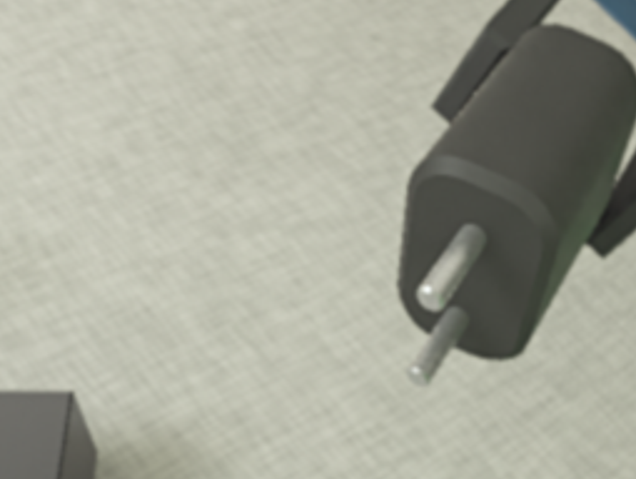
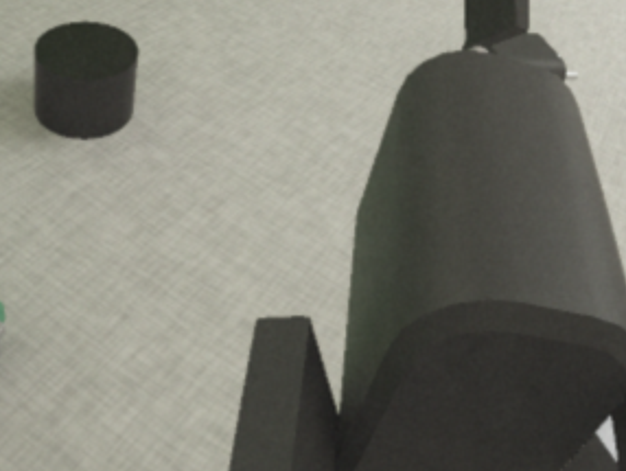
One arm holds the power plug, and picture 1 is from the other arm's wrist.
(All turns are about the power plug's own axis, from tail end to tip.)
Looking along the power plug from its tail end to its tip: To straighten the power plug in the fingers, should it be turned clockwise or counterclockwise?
Counterclockwise
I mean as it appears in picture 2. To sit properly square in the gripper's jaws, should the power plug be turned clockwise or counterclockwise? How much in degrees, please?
Counterclockwise, 21.8 deg
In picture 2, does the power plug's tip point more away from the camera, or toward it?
Away
